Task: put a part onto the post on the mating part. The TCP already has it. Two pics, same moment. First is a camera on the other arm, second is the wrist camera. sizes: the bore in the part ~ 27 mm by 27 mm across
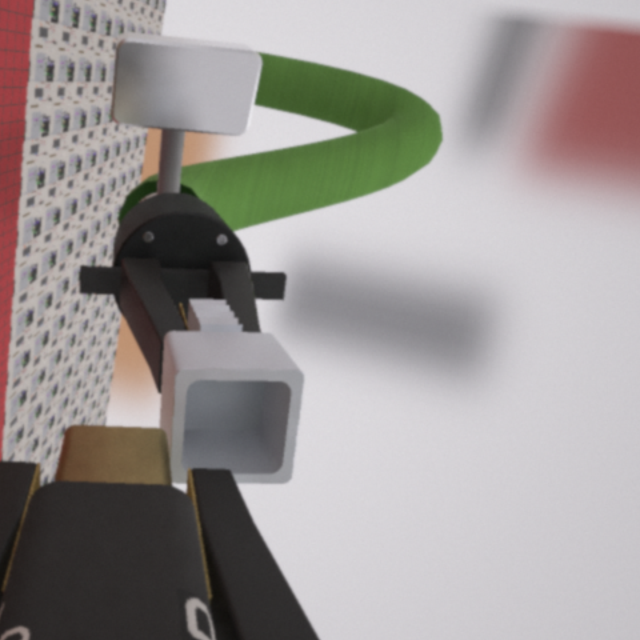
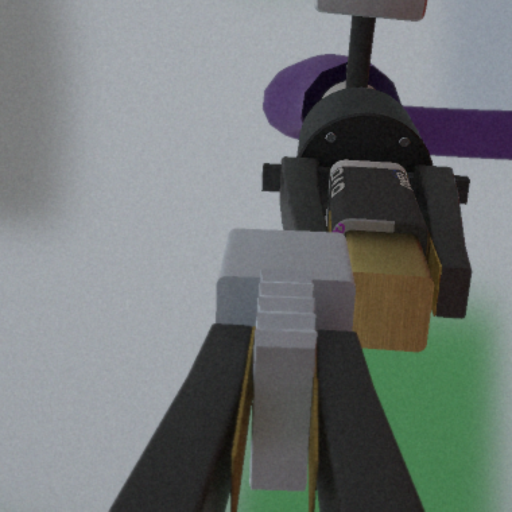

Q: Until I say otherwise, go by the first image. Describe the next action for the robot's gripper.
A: Swing the part's rear end 3° right, pivoting on its leading end. Move the part 32.2 mm left and 5.4 mm to the far side. Then push it straight on.
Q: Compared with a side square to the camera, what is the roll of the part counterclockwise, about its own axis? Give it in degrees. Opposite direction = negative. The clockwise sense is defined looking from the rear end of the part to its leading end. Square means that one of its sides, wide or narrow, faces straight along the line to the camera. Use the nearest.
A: 25
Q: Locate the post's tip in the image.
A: (114, 471)
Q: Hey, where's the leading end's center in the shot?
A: (235, 428)
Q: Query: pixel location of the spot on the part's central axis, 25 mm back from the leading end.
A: (216, 383)
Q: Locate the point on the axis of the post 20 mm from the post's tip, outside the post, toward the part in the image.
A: (117, 428)
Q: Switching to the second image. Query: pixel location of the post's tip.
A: (386, 312)
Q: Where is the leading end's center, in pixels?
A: (284, 282)
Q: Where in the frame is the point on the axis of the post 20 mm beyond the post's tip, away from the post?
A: (395, 358)
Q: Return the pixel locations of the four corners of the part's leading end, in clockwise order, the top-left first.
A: (228, 227), (346, 232), (338, 334), (226, 330)
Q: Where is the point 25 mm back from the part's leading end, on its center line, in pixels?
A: (283, 339)
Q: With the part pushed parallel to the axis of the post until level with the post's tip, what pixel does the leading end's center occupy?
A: (286, 273)
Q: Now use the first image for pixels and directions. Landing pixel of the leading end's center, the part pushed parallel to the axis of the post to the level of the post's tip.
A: (239, 438)
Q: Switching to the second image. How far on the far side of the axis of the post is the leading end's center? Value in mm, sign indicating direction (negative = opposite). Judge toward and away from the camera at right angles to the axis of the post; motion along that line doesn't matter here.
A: -13.8
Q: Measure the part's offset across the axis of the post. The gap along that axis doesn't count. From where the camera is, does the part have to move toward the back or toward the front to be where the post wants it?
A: back
